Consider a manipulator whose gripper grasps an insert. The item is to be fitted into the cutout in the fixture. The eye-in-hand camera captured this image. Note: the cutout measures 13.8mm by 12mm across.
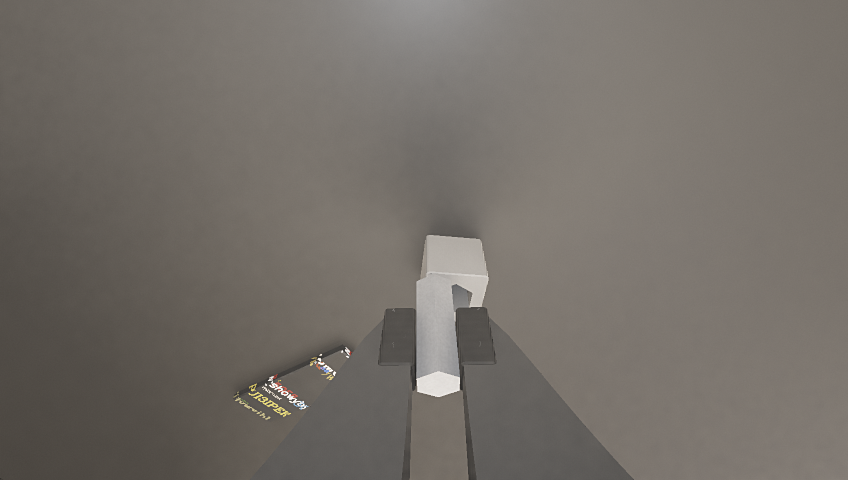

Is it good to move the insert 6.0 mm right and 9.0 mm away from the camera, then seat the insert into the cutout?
No. Swing the insert's rear end 4° toward the camera, pivoting on its leading end. Twist it 8° clockwise, as seen from its rear end. Then make that move, and guide it straight in.
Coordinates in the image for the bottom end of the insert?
(433, 287)
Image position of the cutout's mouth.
(453, 299)
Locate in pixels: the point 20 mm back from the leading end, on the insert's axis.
(436, 341)
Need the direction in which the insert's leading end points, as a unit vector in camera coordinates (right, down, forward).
[-0.02, -0.64, 0.76]
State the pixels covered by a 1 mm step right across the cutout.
3.0
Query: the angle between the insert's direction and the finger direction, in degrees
8
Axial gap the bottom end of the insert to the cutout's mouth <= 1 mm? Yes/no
No
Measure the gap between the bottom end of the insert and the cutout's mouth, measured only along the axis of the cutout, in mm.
3.4
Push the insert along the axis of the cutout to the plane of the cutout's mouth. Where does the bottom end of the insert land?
(433, 280)
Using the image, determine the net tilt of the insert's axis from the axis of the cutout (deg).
4
